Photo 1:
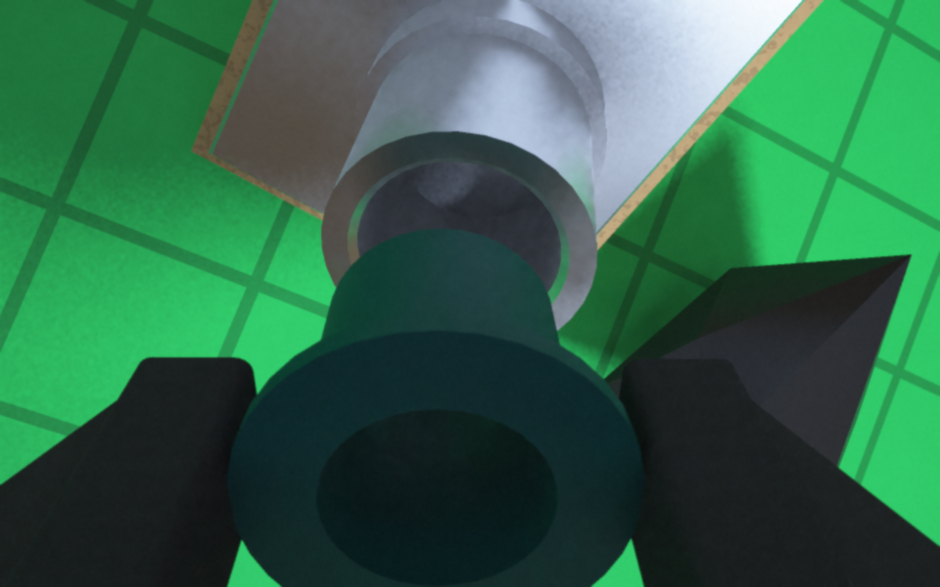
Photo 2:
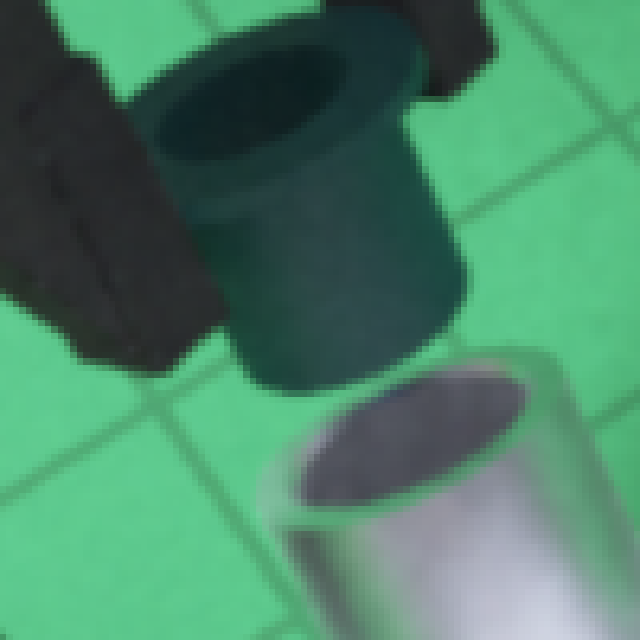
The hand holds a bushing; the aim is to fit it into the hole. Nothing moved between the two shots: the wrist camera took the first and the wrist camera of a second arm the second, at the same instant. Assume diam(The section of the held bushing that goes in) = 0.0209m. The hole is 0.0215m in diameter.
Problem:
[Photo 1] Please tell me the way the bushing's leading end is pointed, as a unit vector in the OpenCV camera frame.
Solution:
[-0.02, -0.50, 0.87]
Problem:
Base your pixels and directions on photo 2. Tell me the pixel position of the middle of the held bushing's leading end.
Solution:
(354, 315)
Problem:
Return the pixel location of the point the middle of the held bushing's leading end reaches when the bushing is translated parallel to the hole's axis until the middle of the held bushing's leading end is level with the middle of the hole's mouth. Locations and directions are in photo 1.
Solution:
(455, 257)
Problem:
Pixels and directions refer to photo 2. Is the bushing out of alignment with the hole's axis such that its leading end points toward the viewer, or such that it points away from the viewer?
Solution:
Away
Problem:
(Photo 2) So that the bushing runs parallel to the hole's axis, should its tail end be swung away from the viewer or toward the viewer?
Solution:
Away
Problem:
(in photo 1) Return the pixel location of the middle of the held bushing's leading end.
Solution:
(441, 330)
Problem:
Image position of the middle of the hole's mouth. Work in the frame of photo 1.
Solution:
(457, 257)
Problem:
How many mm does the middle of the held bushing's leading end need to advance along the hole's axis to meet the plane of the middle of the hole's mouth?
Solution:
11.7 mm
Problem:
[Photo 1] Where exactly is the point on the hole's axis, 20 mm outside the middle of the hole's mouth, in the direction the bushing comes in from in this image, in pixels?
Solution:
(431, 395)
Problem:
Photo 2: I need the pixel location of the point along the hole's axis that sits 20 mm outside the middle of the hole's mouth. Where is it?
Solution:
(312, 231)
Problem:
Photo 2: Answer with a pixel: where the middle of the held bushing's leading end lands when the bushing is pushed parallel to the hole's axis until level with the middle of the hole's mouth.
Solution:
(410, 431)
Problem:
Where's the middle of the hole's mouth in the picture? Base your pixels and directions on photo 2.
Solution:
(408, 432)
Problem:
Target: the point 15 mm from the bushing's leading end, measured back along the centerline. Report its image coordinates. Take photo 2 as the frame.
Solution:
(285, 171)
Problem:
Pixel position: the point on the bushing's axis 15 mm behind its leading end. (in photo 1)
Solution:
(439, 438)
